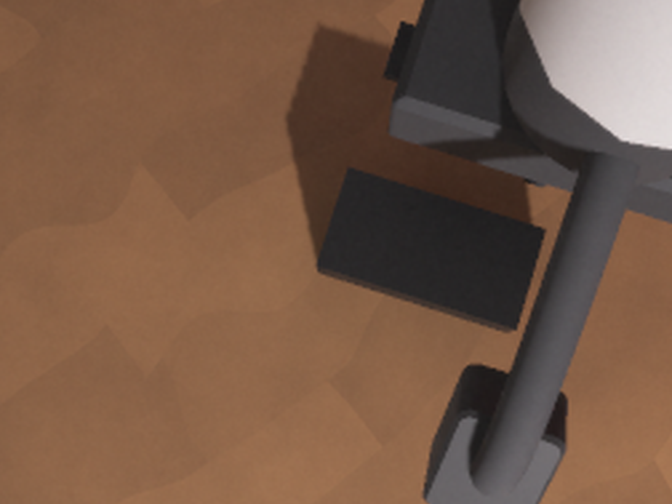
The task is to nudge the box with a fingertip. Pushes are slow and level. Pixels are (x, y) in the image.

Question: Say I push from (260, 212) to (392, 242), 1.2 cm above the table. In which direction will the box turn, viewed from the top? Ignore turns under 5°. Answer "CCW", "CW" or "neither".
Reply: neither
